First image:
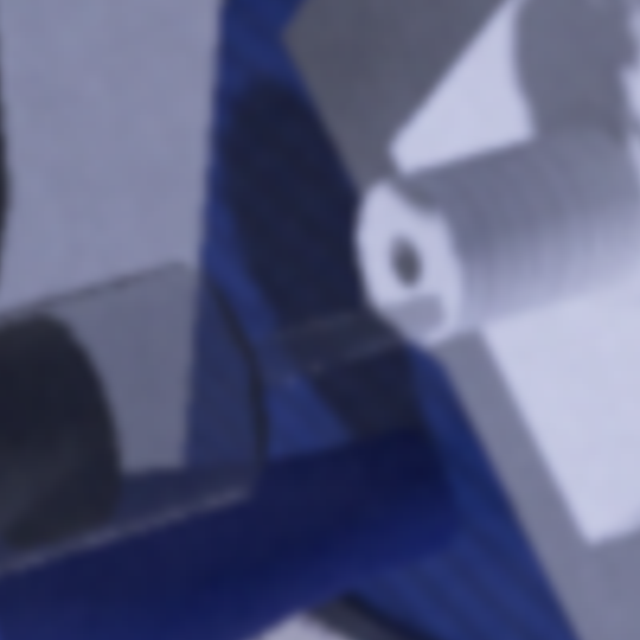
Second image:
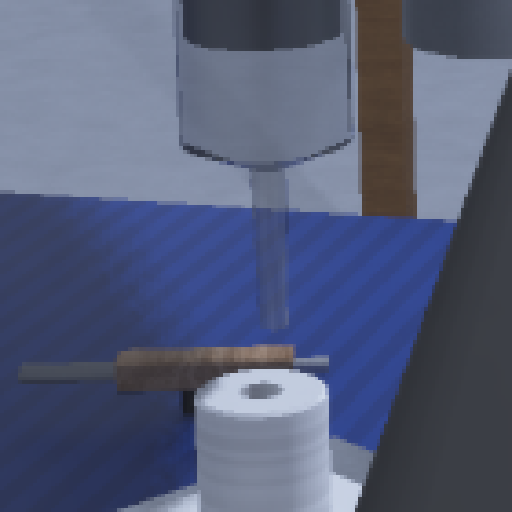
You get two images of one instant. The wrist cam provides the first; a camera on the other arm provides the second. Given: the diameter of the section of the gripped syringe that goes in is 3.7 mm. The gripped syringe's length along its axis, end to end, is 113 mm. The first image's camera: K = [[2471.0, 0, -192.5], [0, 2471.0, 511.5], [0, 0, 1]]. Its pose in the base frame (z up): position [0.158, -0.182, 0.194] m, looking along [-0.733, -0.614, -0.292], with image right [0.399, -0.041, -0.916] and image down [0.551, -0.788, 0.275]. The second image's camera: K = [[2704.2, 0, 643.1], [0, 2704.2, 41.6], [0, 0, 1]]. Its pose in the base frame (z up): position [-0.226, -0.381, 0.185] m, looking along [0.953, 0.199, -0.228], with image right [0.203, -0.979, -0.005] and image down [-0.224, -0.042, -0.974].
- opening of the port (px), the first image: [405, 260]
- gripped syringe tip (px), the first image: [435, 311]
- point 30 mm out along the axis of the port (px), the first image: [72, 357]
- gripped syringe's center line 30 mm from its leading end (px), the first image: [87, 415]
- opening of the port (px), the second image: [261, 390]
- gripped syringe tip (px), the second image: [274, 325]
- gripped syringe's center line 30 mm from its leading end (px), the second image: [263, 48]
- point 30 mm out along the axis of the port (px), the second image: [250, 106]
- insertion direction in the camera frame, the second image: [0.00, 0.97, 0.23]
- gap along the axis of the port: 3.8 mm
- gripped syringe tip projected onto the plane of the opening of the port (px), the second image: [275, 359]
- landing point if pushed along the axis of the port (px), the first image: [476, 299]

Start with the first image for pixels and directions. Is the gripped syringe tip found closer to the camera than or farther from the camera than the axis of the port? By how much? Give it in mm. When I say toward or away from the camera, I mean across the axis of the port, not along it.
closer, 8.2 mm

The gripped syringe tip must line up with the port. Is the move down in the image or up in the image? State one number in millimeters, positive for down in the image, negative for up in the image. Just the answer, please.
-4.4

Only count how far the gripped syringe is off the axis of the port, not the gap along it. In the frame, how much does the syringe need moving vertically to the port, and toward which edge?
4.4 mm, toward the top edge
